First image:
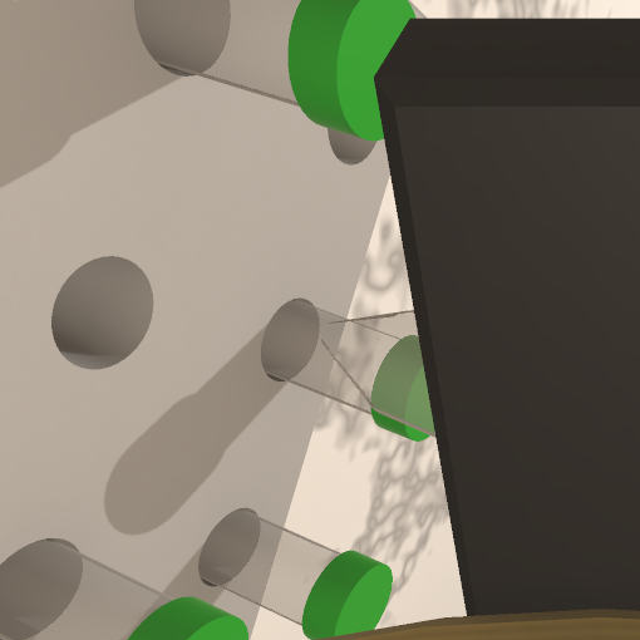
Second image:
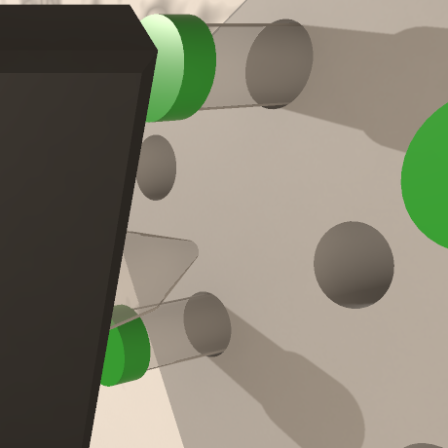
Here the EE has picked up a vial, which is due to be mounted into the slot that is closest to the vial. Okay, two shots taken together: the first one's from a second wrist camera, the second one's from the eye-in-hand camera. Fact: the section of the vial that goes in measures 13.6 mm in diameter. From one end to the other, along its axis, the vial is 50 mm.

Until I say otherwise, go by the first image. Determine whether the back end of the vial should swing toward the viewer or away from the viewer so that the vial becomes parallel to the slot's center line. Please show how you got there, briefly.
Tip at (331, 334)
10 mm back along its center line: (389, 357)
If it were straight, that would be at (396, 359)
The difference has a component of 6.6 px toward the viewer
At about 3.92 px/mm, that's 6.6 / 3.92 = 1.7 mm
Its back end leans asin(1.7 / 10) = 10° that way, so its tip points away from the viewer
Answer: Away
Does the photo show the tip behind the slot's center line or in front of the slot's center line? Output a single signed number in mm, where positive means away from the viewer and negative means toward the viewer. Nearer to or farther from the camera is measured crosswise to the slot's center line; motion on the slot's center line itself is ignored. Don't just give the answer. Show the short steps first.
The first image: tip at (331, 334), slot at (105, 313)
The second image: tip at (190, 250), slot at (351, 265)
Let g be the gap along the axis, d the offset away from the first image's camera, and s the offset downward in the first image
s ≈ -8.0 mm
In the first image it looks 23.8 mm out along the axis: 0.71 g + 0.7 d + 0.03 s = 23.8
In the second image it looks -7.9 mm across the axis (down is positive): -1.0 d - 0.01 s = -7.9
Solving: g = 26.0 mm, d = 8.0 mm
Answer: 8.0
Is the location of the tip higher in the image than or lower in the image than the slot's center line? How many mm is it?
Higher, 8.0 mm
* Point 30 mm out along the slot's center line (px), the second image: (215, 293)
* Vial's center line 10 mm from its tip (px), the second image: (145, 268)
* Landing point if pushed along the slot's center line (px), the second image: (303, 231)
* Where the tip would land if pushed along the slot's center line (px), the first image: (173, 274)
